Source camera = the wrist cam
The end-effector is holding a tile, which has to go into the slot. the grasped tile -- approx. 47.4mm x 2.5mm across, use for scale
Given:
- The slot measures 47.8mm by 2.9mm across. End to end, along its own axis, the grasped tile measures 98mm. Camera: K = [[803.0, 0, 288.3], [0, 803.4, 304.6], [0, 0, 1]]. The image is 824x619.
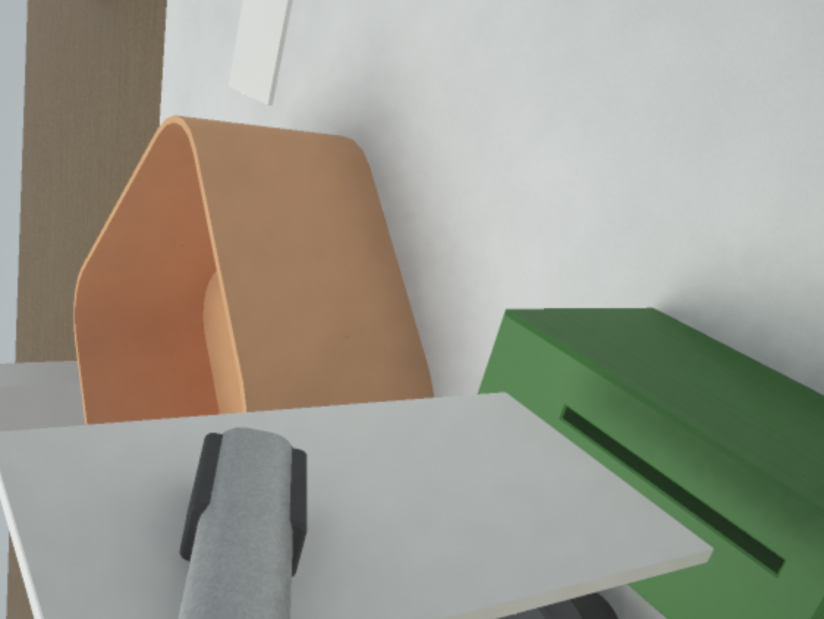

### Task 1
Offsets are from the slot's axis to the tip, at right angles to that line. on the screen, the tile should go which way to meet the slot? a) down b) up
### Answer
a
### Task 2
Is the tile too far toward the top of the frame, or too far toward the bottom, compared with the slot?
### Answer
Too far toward the top
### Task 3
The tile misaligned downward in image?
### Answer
No
